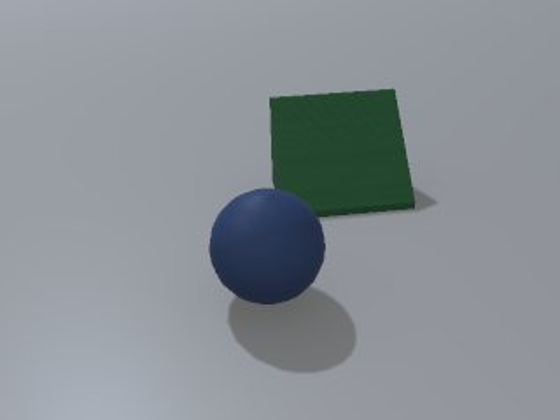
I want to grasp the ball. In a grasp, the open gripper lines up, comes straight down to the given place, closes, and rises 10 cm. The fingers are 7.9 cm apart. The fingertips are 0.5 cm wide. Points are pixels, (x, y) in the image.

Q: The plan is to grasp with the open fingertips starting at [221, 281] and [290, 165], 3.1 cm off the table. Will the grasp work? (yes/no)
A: no
